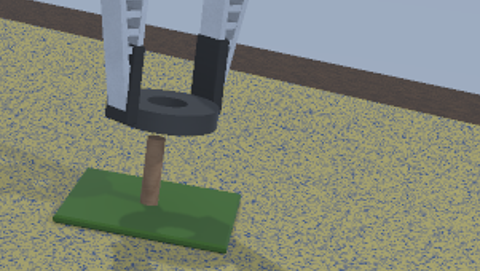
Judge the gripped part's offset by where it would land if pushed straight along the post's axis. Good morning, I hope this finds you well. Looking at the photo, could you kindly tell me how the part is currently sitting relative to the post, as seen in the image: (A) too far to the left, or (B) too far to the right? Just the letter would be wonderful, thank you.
B
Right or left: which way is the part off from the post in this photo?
It's off to the right.
